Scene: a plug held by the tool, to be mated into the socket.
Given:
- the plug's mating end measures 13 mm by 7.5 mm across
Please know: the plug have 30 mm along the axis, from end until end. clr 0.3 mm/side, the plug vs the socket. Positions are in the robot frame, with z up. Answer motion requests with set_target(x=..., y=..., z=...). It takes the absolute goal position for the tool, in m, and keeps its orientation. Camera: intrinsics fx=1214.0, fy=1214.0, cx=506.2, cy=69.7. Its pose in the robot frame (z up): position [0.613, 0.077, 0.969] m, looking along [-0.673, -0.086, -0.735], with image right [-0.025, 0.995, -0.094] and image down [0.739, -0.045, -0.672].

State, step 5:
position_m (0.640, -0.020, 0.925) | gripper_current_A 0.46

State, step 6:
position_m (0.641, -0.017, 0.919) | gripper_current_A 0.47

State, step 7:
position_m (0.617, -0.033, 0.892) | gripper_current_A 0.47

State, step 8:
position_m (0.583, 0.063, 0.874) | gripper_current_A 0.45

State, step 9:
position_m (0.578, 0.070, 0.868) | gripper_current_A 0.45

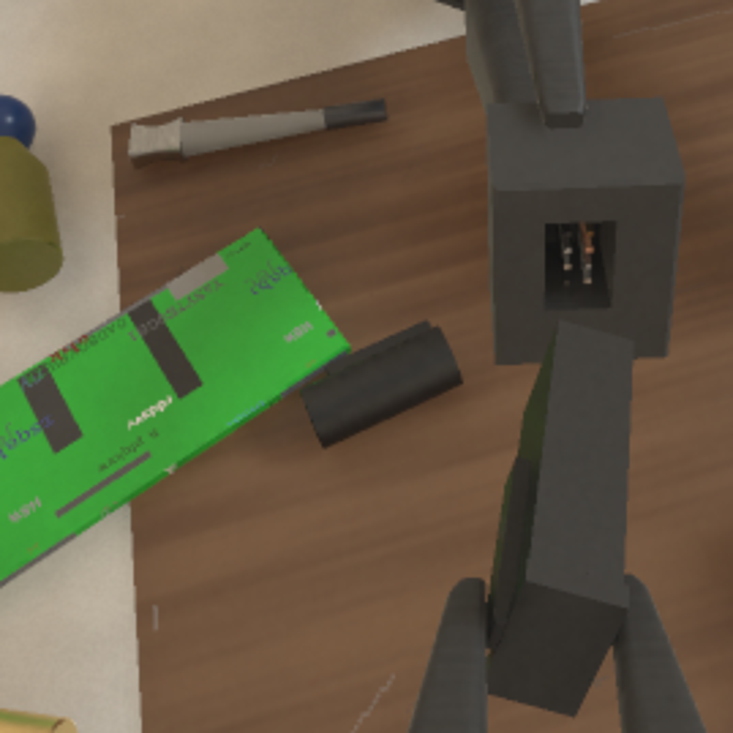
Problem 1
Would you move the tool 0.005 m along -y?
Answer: set_target(x=0.578, y=0.065, z=0.868)

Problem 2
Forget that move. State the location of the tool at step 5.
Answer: (0.640, -0.020, 0.925)

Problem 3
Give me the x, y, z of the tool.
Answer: (0.578, 0.070, 0.868)
